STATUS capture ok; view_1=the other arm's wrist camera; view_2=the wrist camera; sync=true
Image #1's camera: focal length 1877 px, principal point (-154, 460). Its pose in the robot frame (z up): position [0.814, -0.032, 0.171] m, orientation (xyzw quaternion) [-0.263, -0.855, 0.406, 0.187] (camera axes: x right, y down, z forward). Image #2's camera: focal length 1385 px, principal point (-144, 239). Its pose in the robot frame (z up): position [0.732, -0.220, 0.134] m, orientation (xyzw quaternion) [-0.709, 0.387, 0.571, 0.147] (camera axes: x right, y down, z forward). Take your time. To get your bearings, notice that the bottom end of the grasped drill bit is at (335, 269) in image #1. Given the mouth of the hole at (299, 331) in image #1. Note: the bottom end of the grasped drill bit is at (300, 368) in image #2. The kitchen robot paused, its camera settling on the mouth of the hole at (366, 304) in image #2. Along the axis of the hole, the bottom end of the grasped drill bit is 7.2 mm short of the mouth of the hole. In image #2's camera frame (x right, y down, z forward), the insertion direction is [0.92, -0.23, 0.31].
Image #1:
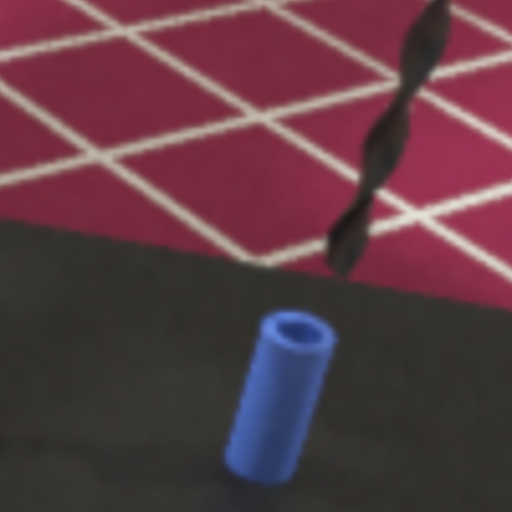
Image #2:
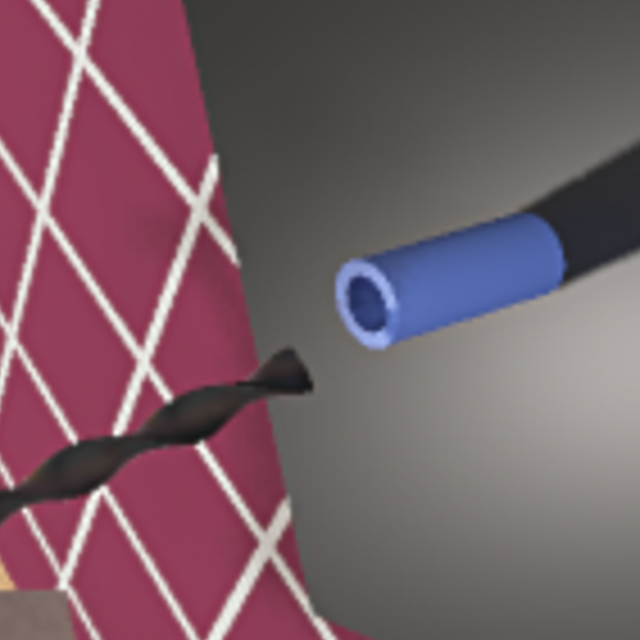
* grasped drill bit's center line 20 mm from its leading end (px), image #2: (132, 445)
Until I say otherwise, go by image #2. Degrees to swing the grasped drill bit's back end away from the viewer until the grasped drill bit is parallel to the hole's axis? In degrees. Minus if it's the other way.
-7
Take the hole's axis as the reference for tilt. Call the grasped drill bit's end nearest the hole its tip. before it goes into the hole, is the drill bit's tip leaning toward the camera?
yes
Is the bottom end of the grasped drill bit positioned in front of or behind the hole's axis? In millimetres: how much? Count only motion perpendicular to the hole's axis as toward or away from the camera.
behind, 4.2 mm
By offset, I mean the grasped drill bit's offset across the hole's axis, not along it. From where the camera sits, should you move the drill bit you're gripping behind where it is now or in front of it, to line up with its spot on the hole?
In front
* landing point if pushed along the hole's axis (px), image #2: (356, 350)
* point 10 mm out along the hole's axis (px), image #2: (285, 328)
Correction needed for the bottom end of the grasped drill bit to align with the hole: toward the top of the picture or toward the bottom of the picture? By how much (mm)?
up, 4.2 mm
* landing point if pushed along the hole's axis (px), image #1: (321, 315)
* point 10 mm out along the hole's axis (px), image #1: (318, 266)
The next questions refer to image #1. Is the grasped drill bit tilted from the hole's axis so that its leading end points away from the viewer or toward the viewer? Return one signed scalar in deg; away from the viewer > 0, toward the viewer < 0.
-9
